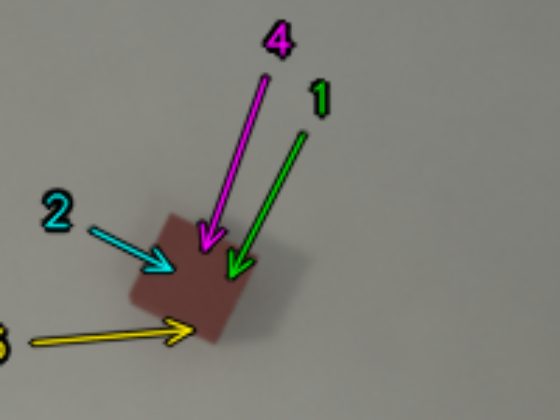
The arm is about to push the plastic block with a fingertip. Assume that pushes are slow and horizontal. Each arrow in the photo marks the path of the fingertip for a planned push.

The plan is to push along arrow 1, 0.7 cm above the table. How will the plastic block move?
It slides, and turns clockwise by about 35° (seen from above).
